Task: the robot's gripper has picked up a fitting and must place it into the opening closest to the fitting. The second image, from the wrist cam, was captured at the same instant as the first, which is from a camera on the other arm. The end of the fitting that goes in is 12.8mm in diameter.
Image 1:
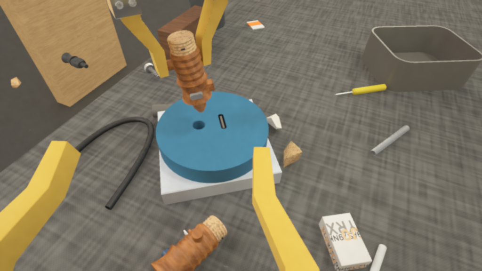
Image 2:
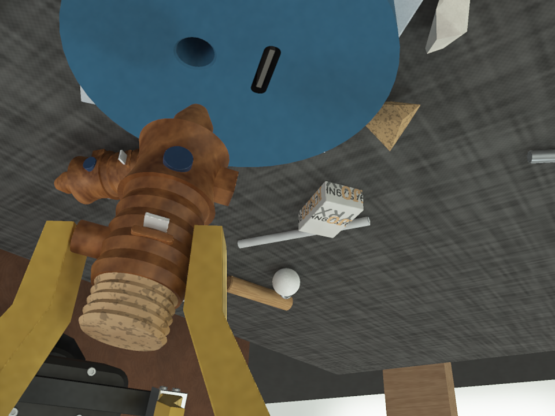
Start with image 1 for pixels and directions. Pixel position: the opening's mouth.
(198, 124)
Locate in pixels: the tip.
(201, 110)
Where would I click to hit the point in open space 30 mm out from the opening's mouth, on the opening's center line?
(196, 102)
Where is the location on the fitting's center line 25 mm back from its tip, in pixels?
(195, 89)
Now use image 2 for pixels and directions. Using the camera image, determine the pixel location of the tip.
(198, 111)
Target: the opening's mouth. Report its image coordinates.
(195, 54)
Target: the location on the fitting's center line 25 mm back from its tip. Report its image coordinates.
(178, 170)
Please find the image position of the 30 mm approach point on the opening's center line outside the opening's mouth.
(183, 122)
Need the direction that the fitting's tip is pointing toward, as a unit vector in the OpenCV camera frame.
[0.15, -0.81, 0.57]
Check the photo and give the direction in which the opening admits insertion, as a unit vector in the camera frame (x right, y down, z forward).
[0.03, -0.86, 0.50]
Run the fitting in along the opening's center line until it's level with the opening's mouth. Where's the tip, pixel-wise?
(205, 63)
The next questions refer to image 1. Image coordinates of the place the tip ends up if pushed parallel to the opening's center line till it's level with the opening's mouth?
(203, 126)
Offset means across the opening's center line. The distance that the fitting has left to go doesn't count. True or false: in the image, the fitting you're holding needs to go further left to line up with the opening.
True
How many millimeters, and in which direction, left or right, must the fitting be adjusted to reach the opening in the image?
4.1 mm, left
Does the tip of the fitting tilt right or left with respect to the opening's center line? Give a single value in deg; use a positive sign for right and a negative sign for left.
8
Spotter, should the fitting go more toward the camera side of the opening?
No
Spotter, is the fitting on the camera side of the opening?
Yes
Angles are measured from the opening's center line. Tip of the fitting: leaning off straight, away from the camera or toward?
Toward
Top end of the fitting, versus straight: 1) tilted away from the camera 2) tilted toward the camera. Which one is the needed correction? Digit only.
2
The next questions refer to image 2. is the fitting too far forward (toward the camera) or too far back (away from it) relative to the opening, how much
too far back, 3.2 mm
